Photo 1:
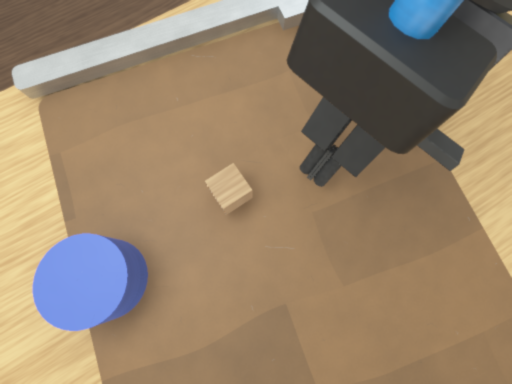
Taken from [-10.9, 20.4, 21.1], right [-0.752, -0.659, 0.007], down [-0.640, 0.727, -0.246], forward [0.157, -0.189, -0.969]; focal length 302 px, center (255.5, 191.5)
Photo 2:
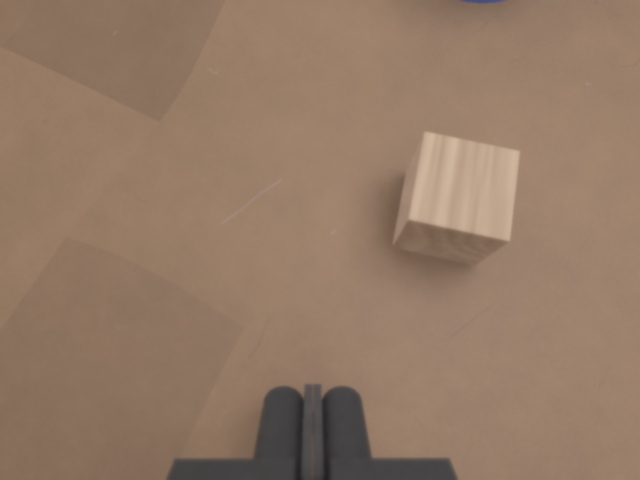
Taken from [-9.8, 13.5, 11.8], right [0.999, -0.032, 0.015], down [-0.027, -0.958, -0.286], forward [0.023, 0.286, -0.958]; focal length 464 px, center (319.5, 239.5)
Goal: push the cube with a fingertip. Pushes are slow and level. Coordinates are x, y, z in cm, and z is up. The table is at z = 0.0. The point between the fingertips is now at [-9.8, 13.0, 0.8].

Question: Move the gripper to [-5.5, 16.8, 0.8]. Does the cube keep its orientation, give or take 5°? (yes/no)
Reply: no
